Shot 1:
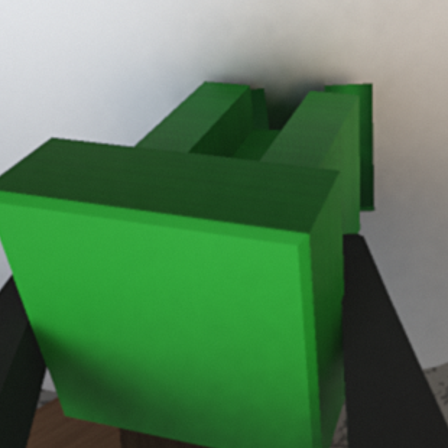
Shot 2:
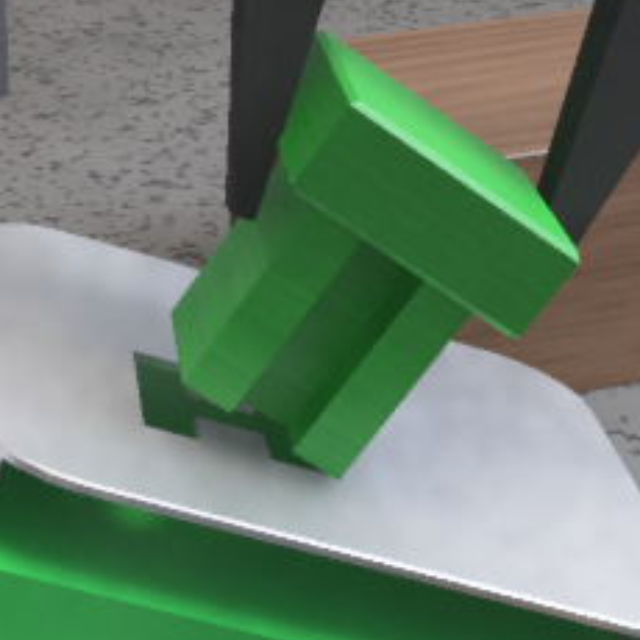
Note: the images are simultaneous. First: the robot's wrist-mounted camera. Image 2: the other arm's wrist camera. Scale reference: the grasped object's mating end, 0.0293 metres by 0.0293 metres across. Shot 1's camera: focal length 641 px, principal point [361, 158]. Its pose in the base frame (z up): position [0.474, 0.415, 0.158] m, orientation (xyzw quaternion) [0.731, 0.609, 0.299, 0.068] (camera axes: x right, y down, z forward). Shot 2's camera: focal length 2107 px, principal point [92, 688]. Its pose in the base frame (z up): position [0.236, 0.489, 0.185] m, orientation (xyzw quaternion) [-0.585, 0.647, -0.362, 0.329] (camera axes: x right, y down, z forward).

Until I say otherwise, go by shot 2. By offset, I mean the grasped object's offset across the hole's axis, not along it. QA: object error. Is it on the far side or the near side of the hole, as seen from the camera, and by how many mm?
Near side, 1.3 mm
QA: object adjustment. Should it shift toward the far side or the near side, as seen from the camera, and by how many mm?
Far side, 1.3 mm
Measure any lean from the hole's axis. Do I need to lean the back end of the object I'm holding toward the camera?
Yes.
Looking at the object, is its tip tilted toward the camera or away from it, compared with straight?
toward
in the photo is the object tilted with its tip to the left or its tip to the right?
left
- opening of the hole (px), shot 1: [300, 154]
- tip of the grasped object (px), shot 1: [285, 157]
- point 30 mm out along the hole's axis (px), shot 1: [296, 248]
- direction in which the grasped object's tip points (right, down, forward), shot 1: [0.23, -0.50, 0.84]
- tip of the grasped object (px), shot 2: [252, 394]
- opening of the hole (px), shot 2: [226, 410]
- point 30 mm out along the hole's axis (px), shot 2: [291, 234]
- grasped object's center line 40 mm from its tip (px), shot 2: [411, 184]
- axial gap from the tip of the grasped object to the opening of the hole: 4.5 mm
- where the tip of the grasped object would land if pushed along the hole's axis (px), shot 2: [243, 419]
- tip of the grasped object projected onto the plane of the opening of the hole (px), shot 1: [286, 146]
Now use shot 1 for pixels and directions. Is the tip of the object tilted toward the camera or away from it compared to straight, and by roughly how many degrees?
Toward the camera, 2°
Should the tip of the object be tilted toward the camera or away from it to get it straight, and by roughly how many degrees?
Away from the camera, 2°
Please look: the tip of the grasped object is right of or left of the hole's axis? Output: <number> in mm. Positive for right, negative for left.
-2.8
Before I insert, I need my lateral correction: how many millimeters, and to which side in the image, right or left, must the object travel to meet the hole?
2.8 mm, right
